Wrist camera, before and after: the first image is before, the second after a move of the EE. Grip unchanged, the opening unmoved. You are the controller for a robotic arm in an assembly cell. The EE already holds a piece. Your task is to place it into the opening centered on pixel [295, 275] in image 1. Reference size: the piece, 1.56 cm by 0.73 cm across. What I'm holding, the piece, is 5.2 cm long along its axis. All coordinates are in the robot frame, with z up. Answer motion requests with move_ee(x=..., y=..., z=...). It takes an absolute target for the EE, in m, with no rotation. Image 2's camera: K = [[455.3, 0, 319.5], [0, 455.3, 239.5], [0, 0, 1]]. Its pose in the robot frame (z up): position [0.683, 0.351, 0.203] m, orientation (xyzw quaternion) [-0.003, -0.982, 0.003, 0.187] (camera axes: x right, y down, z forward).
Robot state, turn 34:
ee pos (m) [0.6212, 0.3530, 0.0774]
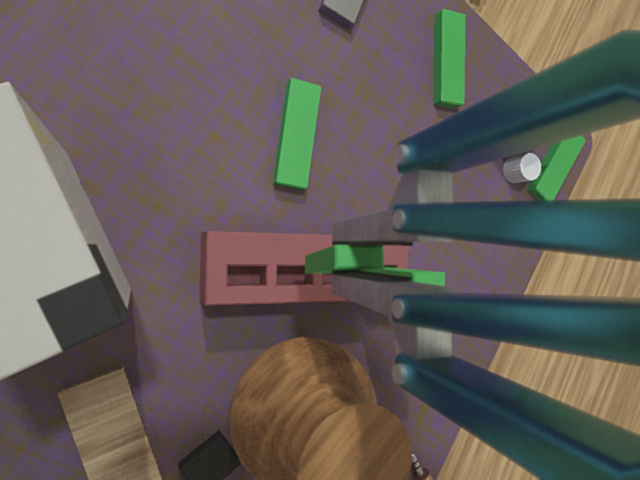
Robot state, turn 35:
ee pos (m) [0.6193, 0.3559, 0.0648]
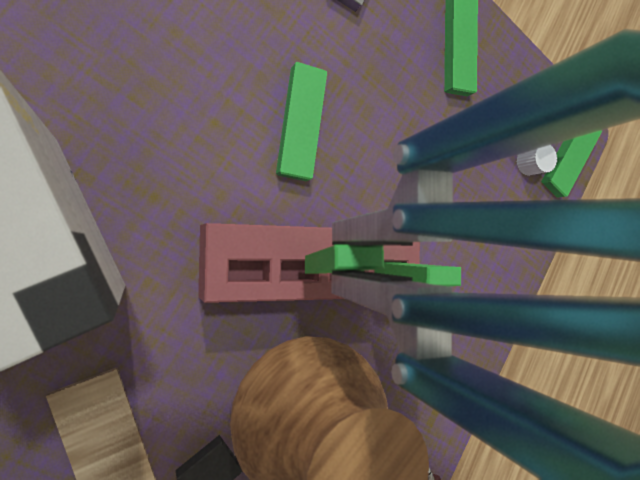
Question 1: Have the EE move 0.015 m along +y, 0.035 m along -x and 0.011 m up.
move_ee(x=0.5843, y=0.3709, z=0.0758)
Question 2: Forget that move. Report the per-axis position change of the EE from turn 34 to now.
[-0.0019, 0.0029, -0.0126]
